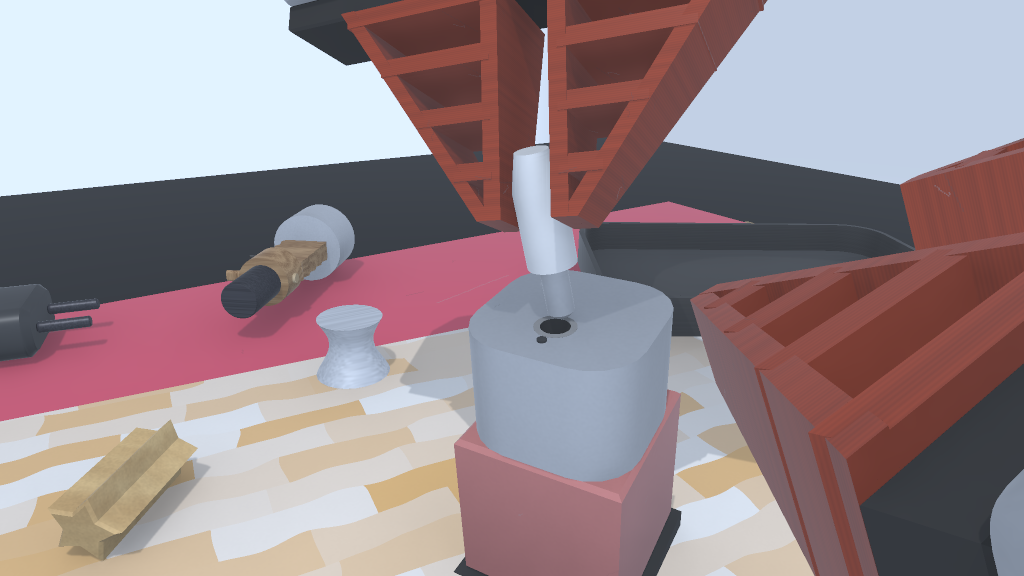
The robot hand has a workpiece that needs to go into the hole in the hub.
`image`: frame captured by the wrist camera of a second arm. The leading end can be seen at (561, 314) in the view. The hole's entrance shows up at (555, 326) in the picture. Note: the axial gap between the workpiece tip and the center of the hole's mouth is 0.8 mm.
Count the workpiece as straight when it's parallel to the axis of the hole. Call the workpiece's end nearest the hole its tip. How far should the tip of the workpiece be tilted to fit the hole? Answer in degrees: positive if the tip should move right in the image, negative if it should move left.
-9°
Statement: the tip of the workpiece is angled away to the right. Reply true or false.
true
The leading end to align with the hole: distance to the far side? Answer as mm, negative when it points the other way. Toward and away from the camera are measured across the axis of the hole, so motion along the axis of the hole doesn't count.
-3.5
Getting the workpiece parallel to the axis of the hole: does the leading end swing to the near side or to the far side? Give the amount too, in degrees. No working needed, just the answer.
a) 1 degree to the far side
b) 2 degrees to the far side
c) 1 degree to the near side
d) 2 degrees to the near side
b
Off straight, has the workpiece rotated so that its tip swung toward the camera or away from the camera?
Toward the camera
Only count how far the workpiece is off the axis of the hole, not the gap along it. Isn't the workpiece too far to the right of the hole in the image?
Yes
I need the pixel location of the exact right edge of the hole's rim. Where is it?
(570, 326)
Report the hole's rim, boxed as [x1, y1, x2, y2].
[539, 318, 570, 334]
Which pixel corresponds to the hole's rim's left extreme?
(539, 326)
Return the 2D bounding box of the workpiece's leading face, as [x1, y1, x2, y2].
[552, 309, 571, 318]
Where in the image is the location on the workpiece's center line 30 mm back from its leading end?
(534, 168)
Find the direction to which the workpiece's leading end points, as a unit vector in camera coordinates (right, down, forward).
[0.20, 0.90, 0.39]
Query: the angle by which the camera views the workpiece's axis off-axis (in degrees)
63 degrees
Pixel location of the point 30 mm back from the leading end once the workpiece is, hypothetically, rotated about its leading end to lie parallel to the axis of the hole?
(560, 168)
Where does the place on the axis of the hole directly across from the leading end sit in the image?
(555, 322)
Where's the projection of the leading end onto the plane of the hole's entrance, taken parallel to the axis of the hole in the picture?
(562, 317)
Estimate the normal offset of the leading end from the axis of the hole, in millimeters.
3.7 mm
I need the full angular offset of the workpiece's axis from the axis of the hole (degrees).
9 degrees
